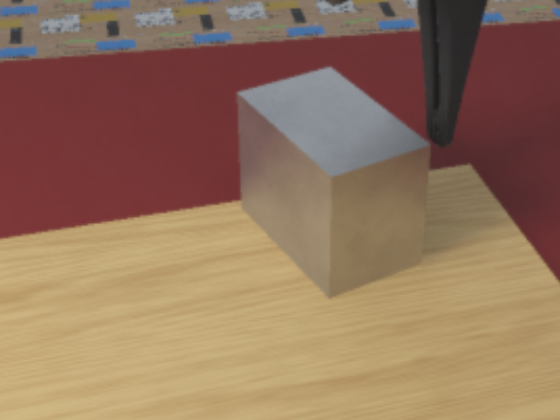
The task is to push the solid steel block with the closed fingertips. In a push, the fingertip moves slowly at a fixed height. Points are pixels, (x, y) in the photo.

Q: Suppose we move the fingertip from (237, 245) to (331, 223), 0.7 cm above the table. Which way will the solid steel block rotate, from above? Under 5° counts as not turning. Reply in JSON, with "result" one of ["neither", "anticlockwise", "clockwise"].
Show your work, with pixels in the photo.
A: In the photo, it goes mostly right.
The center of mass is at (329, 178). Projected to the push's height, it's at (328, 223).
The push's line passes through the center of mass.
Pushing right, through the center of mass, slides it with almost no turn.
Answer: {"result": "neither"}
